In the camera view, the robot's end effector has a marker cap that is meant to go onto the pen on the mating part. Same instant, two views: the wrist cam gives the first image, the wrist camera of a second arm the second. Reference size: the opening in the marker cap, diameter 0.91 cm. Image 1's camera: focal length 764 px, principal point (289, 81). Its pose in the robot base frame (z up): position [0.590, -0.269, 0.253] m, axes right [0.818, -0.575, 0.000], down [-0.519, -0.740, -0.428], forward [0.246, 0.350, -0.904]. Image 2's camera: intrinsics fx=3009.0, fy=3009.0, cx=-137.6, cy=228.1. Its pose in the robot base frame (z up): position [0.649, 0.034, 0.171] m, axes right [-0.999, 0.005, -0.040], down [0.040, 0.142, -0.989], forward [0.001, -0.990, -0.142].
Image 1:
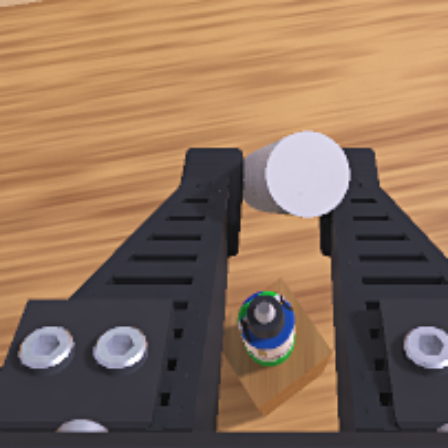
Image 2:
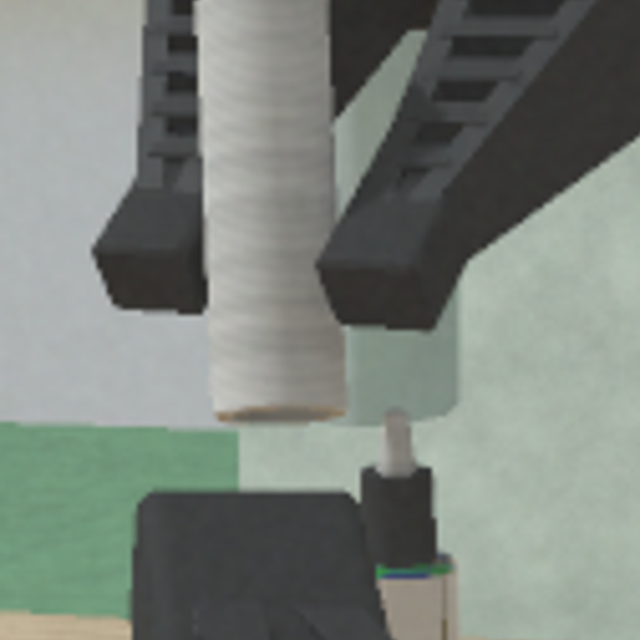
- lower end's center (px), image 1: (267, 179)
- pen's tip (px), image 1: (263, 307)
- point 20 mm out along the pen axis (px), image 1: (260, 287)
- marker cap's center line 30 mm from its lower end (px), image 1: (297, 175)
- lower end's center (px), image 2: (280, 416)
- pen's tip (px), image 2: (396, 412)
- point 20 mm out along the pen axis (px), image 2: (392, 205)
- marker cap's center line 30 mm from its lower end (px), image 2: (265, 91)
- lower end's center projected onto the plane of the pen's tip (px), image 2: (281, 459)
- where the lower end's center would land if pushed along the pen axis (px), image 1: (268, 186)
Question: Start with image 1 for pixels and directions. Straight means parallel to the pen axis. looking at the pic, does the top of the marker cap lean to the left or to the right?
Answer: right
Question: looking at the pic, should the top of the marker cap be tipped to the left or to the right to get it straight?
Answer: left
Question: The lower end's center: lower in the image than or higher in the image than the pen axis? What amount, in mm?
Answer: higher, 22.9 mm
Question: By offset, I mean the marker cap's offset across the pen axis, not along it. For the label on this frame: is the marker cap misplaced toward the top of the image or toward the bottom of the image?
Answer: Top
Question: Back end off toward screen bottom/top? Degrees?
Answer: Toward screen bottom, 16.5°
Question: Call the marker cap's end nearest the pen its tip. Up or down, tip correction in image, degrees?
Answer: Down 16.5°
